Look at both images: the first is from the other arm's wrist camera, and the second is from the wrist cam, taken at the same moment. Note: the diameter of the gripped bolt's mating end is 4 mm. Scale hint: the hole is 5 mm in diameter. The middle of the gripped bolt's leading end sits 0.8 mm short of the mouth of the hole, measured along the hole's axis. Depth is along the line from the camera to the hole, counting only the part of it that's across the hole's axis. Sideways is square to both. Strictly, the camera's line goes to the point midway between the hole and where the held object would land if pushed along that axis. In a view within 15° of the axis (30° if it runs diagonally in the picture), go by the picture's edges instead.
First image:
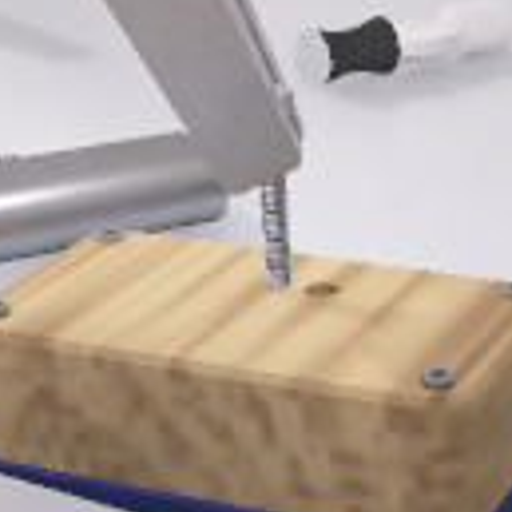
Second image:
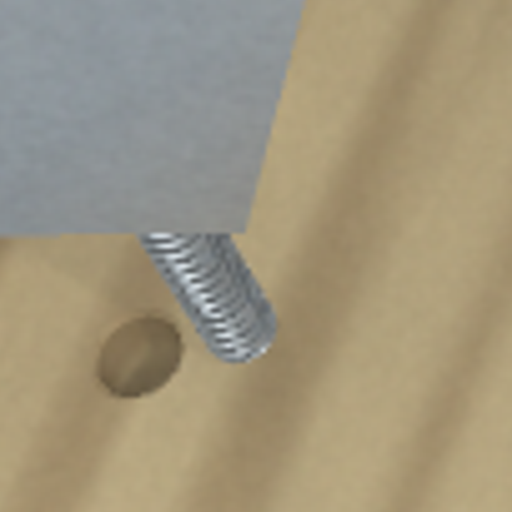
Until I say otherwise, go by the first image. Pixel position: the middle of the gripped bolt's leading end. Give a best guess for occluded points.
[278, 283]

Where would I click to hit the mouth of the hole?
[322, 288]

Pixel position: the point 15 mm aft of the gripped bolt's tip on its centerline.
[273, 188]

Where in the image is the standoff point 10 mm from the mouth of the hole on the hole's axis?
[318, 224]

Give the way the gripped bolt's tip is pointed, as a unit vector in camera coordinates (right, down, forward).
[0.02, 0.94, 0.33]

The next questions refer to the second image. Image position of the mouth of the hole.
[137, 353]

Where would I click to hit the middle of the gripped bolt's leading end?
[243, 334]

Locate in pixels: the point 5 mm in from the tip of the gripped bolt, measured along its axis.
[210, 280]

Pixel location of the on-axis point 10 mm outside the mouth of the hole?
[61, 254]

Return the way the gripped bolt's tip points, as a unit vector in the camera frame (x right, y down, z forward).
[0.39, 0.38, 0.84]

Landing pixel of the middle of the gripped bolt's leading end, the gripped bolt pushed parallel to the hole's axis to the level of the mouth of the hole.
[248, 342]

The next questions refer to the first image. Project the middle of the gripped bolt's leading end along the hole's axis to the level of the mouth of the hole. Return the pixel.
[278, 288]

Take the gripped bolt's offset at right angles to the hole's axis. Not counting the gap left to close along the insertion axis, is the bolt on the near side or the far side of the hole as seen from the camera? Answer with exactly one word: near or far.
far

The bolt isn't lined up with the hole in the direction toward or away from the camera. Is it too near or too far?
Too far

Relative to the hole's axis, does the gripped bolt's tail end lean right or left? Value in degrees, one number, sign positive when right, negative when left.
0

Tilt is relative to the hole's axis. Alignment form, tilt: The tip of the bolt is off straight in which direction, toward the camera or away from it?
The tip is off straight by 3° away from the camera.

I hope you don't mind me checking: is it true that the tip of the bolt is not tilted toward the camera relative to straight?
Yes

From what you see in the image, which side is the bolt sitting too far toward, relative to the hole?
The left

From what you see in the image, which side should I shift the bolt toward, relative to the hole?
The right
